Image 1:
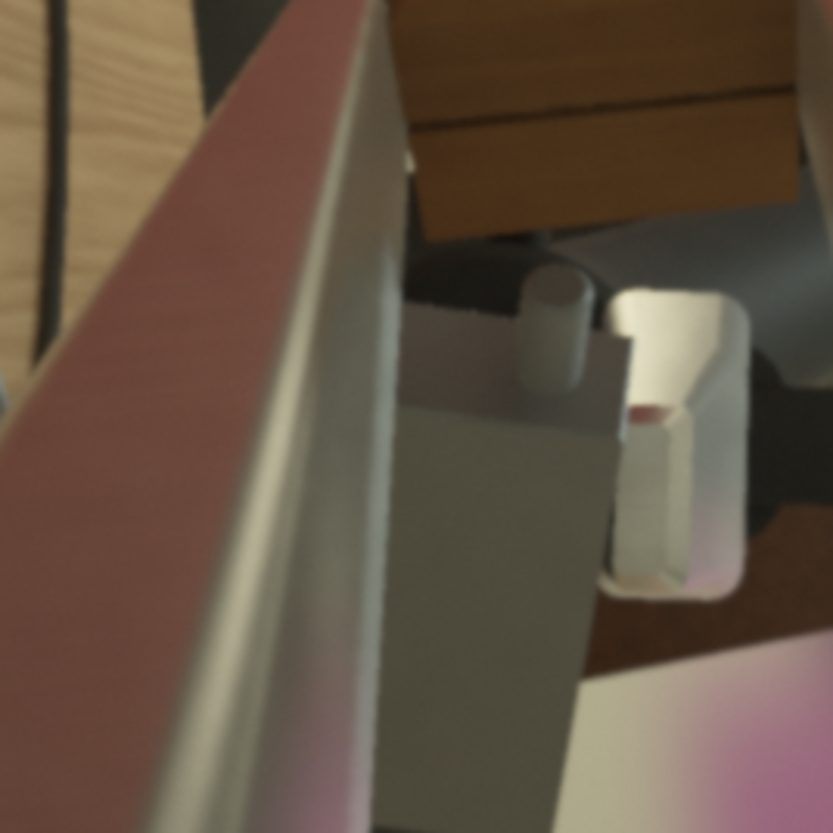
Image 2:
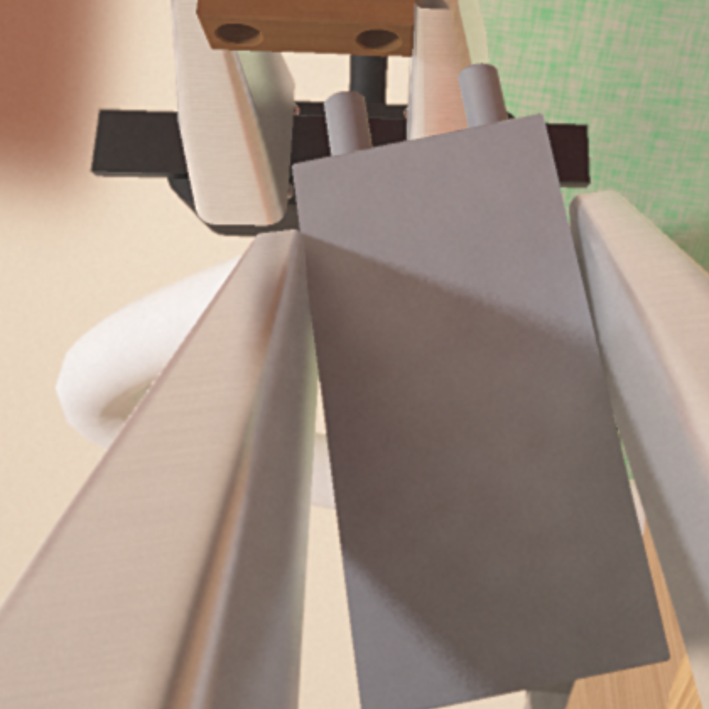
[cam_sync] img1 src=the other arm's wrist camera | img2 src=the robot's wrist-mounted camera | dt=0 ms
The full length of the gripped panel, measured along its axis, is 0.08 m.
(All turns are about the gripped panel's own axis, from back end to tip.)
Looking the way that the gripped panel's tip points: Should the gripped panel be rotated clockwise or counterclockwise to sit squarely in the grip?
Clockwise
